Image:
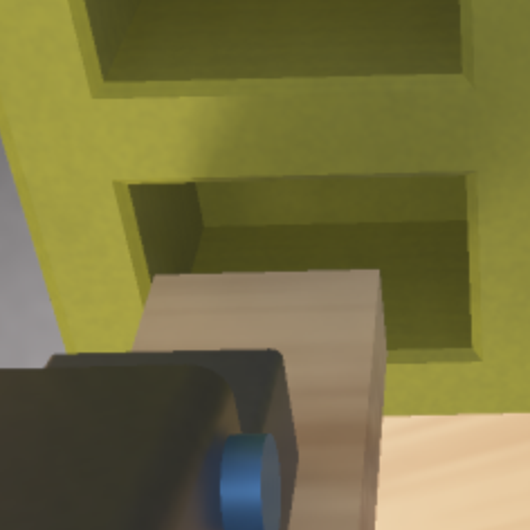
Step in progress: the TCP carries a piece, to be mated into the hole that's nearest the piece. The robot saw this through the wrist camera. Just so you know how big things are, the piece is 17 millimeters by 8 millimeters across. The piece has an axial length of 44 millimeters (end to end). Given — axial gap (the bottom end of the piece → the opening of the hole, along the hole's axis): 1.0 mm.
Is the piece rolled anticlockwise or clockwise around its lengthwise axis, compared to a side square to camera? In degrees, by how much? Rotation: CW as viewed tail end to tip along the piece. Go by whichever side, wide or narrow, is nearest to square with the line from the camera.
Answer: anticlockwise, 16 deg
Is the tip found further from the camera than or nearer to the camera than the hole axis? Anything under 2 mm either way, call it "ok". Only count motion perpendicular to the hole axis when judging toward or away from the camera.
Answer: further
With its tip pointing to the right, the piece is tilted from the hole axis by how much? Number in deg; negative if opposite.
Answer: 0
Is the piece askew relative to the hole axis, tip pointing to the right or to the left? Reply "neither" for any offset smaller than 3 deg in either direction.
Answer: neither
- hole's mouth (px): (308, 276)
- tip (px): (274, 313)
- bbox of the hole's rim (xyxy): [125, 181, 472, 361]
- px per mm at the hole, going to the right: 13.2
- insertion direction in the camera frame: [-0.01, -0.67, 0.74]
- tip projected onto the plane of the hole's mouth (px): (275, 305)
